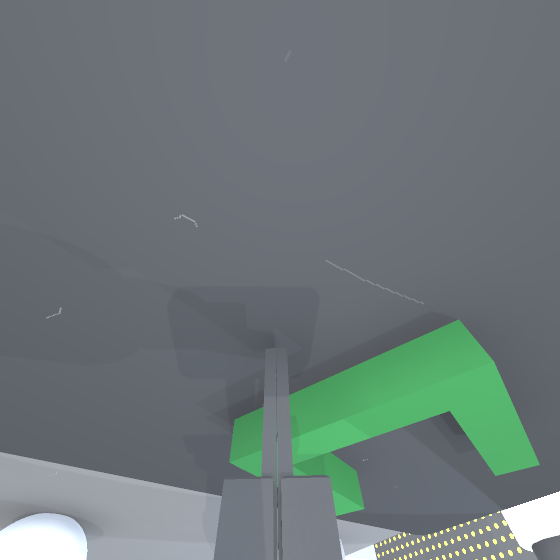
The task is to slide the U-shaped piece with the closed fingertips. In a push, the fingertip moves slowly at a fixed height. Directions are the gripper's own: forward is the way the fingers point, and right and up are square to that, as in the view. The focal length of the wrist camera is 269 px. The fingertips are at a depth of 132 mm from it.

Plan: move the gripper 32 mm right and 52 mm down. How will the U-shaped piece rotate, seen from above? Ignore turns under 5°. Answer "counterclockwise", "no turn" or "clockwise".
counterclockwise

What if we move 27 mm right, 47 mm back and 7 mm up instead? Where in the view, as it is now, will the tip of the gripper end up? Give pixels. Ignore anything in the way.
(357, 457)
